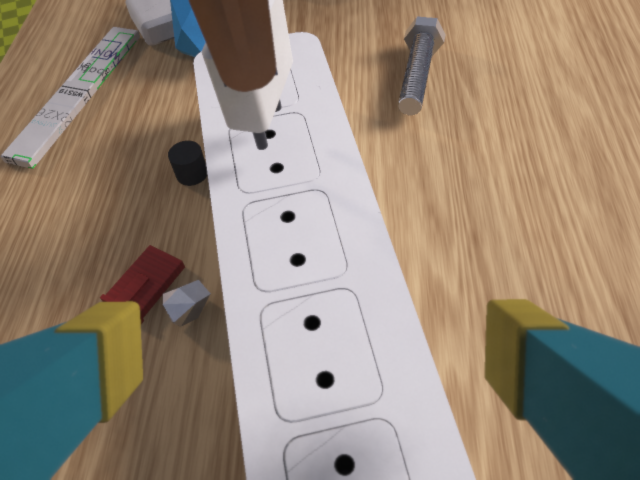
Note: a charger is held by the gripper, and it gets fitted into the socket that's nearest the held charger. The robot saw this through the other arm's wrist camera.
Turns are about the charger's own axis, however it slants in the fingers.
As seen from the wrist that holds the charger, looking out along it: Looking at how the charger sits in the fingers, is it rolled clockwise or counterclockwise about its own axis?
Clockwise
